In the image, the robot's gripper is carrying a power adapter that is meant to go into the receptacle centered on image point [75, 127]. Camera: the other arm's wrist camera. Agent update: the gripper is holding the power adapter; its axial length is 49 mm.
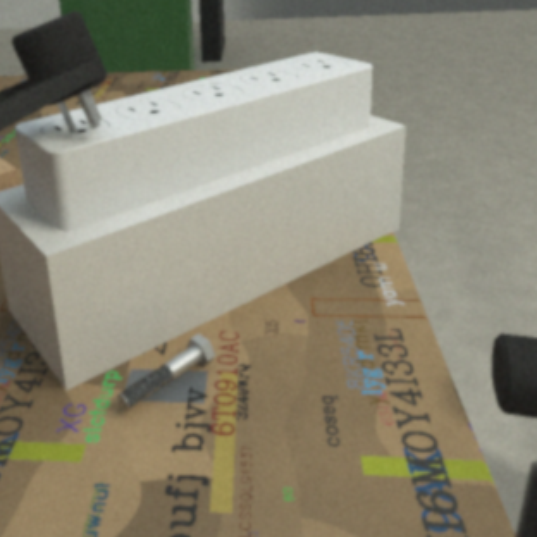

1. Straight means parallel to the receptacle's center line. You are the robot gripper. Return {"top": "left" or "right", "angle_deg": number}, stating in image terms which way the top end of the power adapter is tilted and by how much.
{"top": "left", "angle_deg": 17}
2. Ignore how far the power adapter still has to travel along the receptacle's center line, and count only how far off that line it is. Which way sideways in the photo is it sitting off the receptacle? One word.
right
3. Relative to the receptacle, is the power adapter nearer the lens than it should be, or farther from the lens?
Nearer
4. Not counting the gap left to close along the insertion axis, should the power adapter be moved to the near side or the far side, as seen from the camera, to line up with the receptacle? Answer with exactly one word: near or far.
far
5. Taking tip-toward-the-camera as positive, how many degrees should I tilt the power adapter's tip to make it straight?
-8 degrees
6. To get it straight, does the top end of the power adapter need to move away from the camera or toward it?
Toward
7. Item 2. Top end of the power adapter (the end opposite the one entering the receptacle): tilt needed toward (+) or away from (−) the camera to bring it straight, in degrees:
8°
